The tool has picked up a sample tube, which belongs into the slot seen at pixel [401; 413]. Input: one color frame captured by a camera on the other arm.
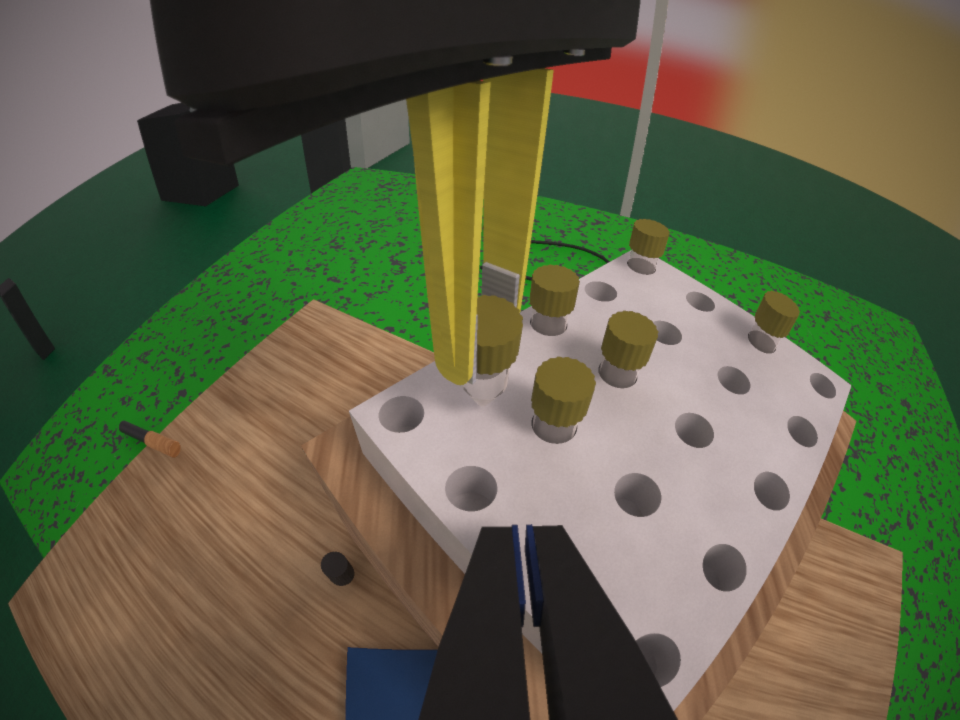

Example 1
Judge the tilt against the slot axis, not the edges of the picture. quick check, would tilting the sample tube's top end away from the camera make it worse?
no

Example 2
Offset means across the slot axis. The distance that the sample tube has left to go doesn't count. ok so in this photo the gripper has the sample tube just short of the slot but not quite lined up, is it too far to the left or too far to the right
too far to the right
